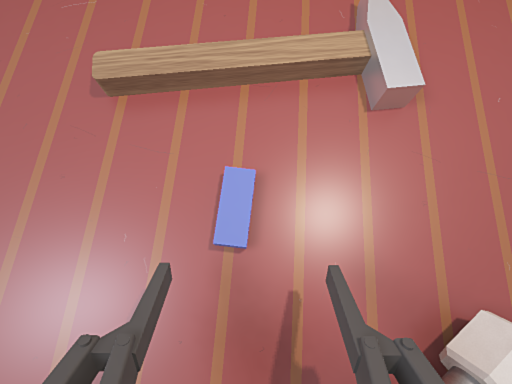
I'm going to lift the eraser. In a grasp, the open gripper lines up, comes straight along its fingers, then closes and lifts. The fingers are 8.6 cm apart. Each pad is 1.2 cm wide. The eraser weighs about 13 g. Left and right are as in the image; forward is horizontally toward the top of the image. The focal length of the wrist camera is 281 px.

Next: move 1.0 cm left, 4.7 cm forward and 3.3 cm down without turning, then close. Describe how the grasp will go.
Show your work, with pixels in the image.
Open fingertips: (174, 204) and (295, 206)
Their height above the table: 1.2 cm
Way in: clear.
The fingers overlap it by 0.7 cm from their tips.
Width at the pads: 2.3 cm
Once gripped, the pads press on it about 5° from head-on.
Weight: about 13 g
Center of mass: (235, 207)
The pads can hold that.
Answer: It's held firmly, and lifts cleanly.

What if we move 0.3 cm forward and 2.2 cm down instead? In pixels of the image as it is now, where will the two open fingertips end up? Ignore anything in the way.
(180, 266) and (317, 268)

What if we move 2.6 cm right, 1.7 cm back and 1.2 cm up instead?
(213, 306) and (386, 308)
